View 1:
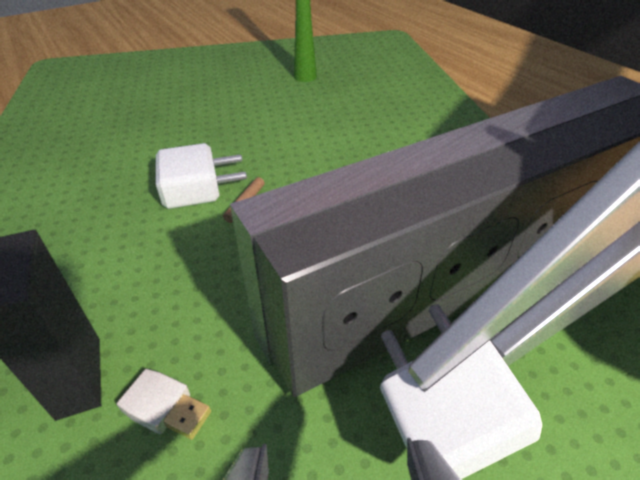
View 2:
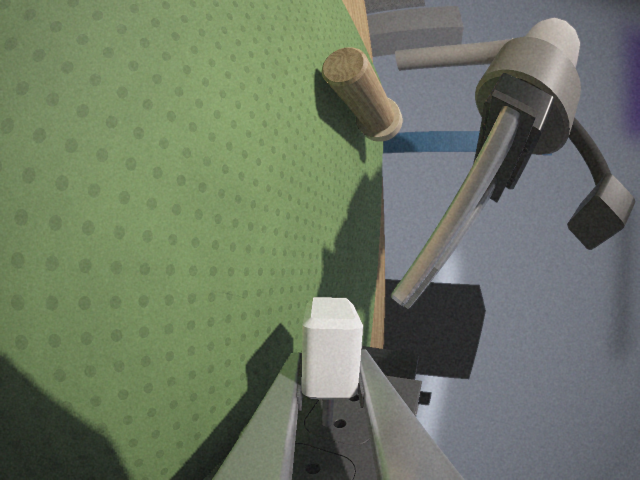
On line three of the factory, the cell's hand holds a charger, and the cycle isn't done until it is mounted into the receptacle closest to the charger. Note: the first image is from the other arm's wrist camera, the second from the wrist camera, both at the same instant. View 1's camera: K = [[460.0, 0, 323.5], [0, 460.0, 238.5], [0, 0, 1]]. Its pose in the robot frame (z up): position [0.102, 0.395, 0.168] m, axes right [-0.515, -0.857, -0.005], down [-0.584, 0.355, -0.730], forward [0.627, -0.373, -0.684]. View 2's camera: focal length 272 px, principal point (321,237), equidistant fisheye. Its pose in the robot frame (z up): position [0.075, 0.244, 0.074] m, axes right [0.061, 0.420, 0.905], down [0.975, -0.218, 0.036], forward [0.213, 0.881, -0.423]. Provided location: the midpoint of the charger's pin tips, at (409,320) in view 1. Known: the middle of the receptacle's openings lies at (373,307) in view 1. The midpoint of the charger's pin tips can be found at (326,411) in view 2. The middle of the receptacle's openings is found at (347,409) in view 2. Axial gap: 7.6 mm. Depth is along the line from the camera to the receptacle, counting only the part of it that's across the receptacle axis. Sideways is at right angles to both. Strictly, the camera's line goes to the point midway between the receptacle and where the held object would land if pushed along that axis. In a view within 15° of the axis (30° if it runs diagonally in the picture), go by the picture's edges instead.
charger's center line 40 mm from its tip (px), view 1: (468,426)
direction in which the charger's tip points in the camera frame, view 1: [-0.30, -0.65, 0.69]
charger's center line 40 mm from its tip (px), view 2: (330,329)
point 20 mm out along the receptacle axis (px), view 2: (347,380)
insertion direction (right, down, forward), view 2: [0.05, 0.98, 0.19]
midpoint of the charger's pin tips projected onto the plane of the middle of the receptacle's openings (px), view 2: (327,422)
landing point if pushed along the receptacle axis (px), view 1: (396,305)
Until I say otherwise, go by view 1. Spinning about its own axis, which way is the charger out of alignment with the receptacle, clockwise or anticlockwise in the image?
It's out anticlockwise.
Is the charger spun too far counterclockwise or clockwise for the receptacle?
Counterclockwise
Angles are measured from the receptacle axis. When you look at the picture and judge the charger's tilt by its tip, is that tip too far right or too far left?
The tip is too far right.
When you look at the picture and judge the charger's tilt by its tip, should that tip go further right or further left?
The tip should go further left.
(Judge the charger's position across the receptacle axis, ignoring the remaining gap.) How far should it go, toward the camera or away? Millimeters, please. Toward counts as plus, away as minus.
+10.0 mm
